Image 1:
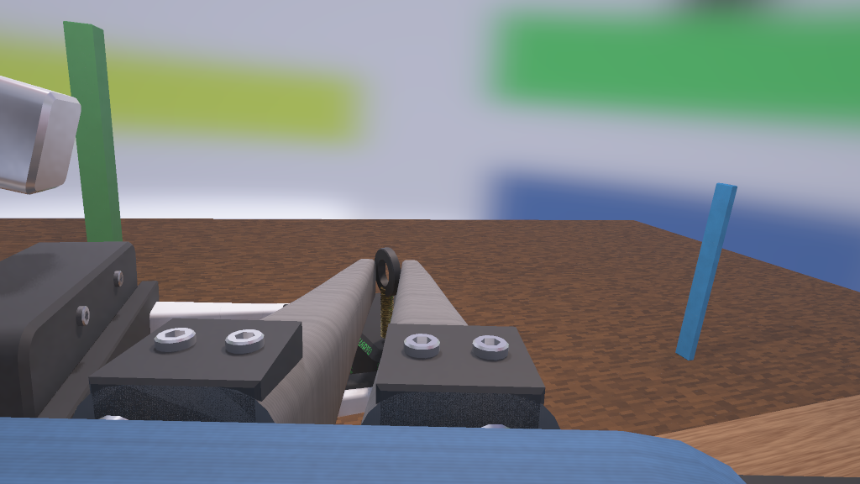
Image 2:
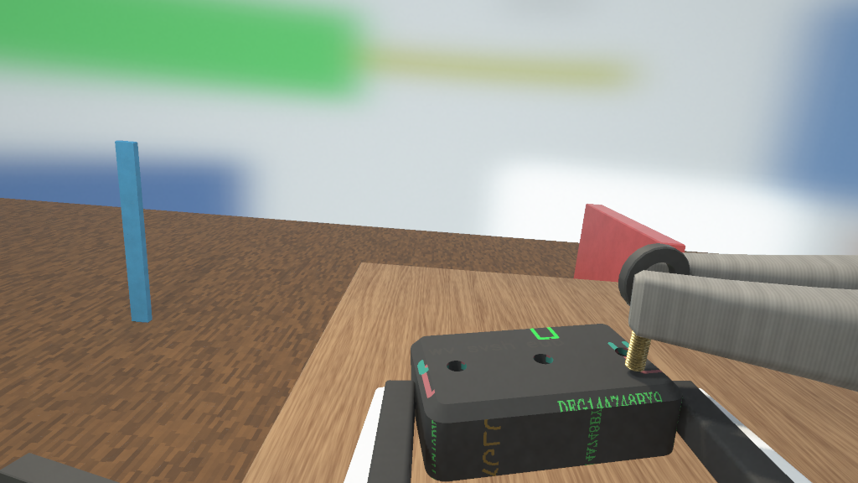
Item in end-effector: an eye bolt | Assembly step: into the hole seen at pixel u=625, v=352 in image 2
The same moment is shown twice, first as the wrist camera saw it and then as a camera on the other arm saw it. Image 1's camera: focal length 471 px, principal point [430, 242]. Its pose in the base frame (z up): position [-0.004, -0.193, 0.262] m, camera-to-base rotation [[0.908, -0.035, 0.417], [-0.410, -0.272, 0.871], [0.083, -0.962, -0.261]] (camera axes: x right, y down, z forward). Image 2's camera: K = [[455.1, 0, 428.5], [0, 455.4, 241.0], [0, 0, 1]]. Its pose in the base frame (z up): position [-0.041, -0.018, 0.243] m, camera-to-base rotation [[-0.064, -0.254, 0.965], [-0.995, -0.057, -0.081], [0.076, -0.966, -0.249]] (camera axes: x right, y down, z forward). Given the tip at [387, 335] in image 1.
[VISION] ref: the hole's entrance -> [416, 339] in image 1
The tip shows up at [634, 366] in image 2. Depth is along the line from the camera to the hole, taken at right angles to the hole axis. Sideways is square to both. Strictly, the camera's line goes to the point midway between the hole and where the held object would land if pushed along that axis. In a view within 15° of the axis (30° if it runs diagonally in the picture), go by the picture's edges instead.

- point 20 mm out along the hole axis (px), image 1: [417, 276]
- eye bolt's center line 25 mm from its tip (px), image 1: [387, 257]
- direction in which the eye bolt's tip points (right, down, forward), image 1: [-0.02, 0.96, 0.27]
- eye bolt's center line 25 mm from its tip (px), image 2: [659, 257]
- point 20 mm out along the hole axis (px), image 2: [636, 271]
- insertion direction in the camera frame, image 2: [0.00, 0.96, 0.28]
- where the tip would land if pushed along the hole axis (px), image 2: [633, 373]
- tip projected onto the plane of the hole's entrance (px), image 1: [387, 340]

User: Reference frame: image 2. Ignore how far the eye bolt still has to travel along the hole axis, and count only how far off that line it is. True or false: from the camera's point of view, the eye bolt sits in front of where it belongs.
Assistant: True

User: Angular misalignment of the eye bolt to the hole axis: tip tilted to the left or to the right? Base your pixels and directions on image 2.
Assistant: left

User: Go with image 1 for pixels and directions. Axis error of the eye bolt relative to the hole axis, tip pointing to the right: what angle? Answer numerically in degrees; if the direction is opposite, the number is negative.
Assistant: 0.6
